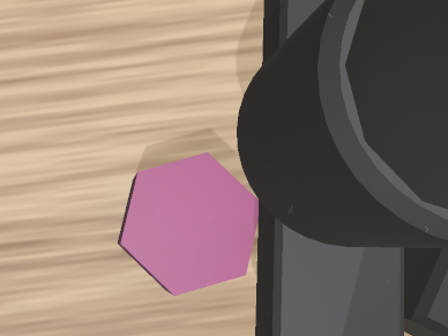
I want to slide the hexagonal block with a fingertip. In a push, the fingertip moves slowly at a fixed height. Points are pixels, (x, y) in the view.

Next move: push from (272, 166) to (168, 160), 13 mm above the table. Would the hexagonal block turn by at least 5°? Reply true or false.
true
